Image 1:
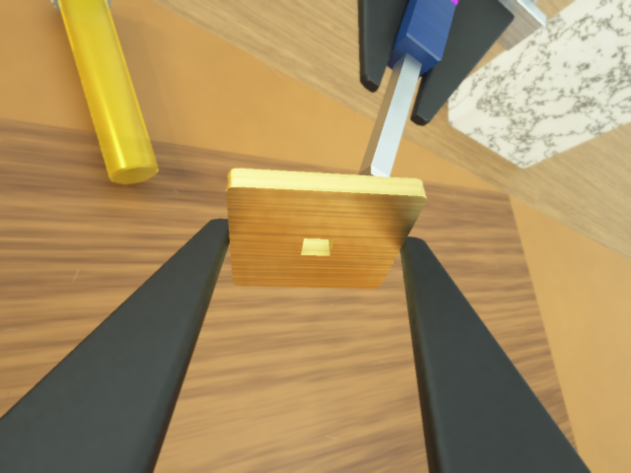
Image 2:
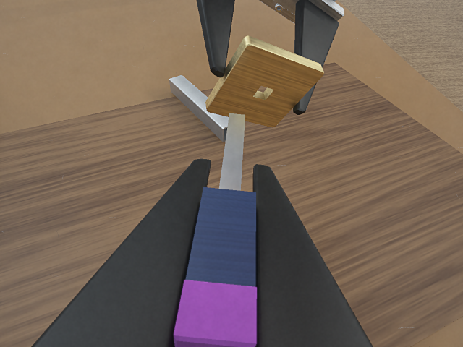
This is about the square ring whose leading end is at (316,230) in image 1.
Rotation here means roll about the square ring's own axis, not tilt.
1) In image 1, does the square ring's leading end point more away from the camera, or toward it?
Away

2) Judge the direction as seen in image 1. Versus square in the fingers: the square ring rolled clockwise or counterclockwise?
Clockwise

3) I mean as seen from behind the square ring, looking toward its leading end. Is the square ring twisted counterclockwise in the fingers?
No

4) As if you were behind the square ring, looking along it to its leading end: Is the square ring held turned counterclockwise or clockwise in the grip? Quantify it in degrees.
Clockwise, 4 degrees
